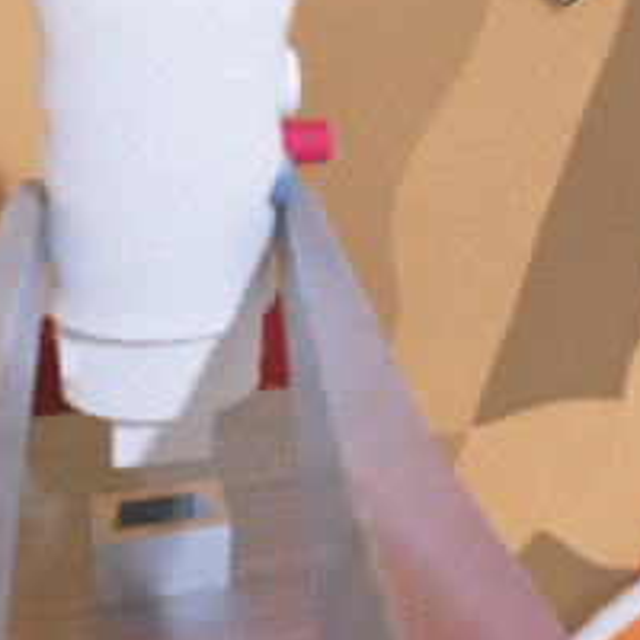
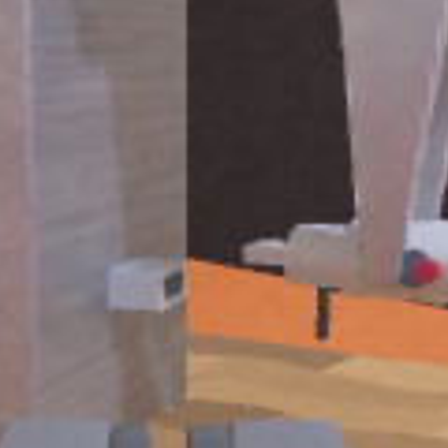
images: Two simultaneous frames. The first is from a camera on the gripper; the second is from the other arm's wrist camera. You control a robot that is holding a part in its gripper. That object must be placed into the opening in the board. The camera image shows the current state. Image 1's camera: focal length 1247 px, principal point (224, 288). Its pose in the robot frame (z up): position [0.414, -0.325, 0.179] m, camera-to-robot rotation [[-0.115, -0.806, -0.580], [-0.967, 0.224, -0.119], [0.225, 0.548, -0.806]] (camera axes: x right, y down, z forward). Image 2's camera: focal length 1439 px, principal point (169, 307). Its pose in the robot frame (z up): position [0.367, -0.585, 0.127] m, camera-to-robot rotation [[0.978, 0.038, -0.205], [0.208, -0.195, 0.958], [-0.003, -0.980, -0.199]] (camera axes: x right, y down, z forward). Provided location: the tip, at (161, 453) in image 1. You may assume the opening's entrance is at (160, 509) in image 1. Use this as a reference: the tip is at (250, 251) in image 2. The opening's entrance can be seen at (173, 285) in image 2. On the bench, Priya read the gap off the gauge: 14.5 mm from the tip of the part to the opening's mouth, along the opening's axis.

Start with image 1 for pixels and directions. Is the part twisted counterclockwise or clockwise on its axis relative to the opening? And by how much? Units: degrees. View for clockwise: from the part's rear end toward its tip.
clockwise, 2 deg
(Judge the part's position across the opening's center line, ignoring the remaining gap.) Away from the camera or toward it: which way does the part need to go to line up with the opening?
away
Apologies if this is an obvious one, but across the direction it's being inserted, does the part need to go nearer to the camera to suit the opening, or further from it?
further
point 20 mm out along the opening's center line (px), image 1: (161, 368)
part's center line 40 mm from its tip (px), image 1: (162, 90)
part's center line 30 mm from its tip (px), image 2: (415, 261)
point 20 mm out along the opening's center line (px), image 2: (277, 292)
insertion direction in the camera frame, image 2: [-0.94, -0.07, 0.35]
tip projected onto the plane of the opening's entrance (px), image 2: (175, 247)
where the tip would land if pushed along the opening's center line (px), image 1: (160, 555)
